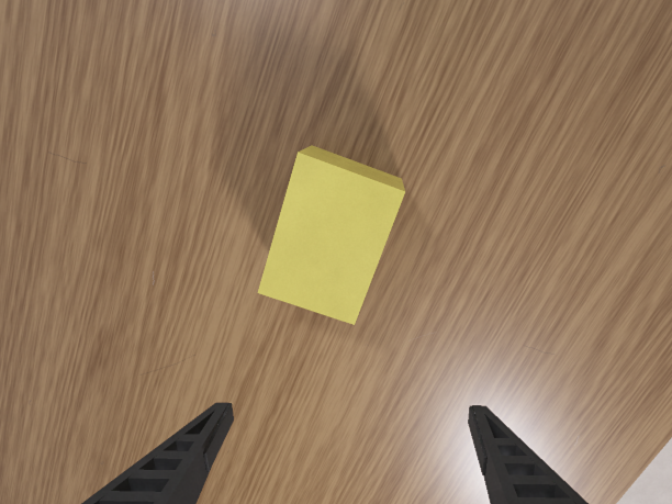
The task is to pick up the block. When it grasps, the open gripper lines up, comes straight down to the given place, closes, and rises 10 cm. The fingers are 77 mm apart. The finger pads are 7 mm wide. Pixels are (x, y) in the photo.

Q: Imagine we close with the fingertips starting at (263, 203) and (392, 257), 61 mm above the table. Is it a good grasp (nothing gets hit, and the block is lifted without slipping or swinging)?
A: No
